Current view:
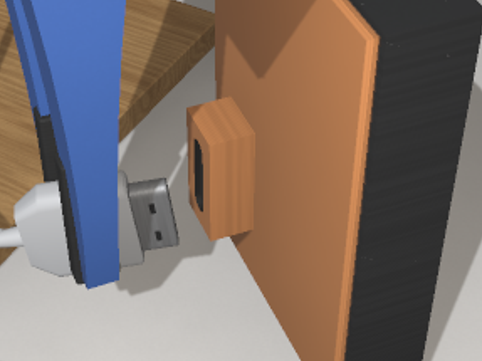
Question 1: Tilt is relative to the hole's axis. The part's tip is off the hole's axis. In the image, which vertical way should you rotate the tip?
Up
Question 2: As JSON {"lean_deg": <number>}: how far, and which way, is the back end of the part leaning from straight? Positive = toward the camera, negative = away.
{"lean_deg": -17}
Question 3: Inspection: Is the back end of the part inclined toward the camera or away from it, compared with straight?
The back end is inclined 17° away from the camera.
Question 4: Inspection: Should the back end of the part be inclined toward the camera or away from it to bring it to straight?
The back end should be inclined 17° toward the camera.
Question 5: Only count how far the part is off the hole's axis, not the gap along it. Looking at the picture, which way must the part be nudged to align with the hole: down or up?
Up
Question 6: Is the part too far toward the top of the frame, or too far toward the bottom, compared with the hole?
Too far toward the bottom
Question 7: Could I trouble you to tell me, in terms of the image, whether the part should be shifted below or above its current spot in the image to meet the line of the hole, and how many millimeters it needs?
Above, 6 mm
